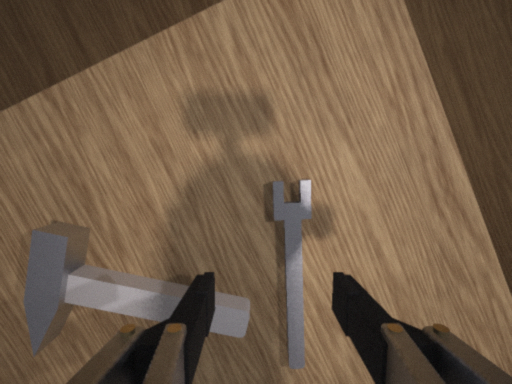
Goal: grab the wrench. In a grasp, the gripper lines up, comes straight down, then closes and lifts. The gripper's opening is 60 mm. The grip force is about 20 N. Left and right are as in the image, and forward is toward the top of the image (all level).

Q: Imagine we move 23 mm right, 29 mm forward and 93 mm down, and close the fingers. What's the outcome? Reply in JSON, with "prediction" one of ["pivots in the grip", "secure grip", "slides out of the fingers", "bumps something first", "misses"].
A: {"prediction": "misses"}

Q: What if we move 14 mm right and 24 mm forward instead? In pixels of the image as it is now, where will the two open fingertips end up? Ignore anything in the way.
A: (241, 246) and (360, 246)

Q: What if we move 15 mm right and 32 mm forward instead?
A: (244, 230) and (364, 231)

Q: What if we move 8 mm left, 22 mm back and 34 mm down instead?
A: (211, 296) and (303, 296)

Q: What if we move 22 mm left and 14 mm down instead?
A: (180, 278) and (286, 278)

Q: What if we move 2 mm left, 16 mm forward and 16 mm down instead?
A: (214, 249) and (320, 249)

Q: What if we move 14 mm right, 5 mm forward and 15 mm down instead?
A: (244, 268) and (349, 268)

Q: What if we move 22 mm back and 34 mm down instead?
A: (223, 296) and (315, 296)
